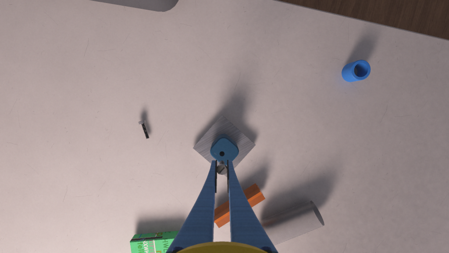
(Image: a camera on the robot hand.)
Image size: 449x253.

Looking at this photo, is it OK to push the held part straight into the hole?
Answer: Yes. It's lined up and straight, so guide it straight in.
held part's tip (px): [222, 162]
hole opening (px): [222, 153]
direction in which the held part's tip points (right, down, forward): [0.00, -0.11, 0.99]
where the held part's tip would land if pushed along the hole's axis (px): [222, 153]
